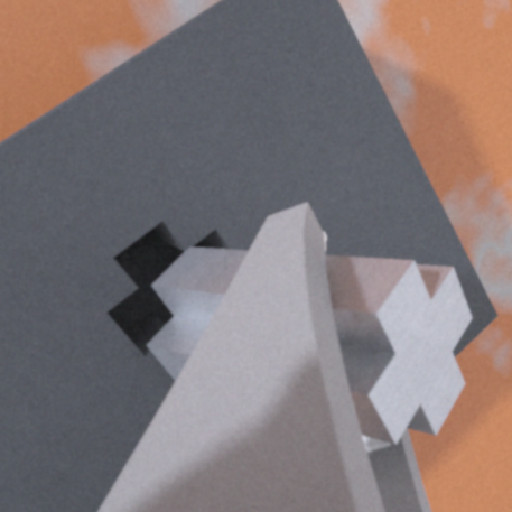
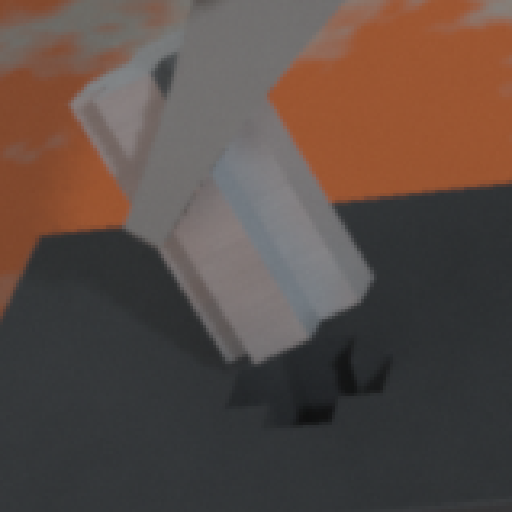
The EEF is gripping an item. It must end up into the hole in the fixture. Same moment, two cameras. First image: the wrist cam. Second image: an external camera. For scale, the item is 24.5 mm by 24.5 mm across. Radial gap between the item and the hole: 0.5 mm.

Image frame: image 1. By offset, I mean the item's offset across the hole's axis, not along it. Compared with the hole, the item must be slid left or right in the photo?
Left
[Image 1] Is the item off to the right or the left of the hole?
It's off to the right.
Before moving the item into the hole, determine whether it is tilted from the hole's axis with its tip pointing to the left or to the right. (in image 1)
left
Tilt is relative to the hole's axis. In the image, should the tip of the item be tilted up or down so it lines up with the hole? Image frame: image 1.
up
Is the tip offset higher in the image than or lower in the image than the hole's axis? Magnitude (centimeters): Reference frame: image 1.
0.33 cm lower
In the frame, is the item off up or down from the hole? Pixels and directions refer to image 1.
down
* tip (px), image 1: (207, 316)
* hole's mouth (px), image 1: (180, 292)
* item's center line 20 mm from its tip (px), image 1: (284, 329)
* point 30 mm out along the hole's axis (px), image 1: (233, 325)
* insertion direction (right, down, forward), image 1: [-0.50, -0.20, 0.84]
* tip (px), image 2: (301, 319)
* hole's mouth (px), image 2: (310, 380)
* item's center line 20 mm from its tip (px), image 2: (236, 212)
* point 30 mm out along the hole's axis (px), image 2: (264, 218)
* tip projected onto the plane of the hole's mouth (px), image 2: (314, 366)
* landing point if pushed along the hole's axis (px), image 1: (193, 307)
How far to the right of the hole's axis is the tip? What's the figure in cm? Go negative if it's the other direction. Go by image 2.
+0.12
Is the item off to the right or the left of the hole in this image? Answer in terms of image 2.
The right
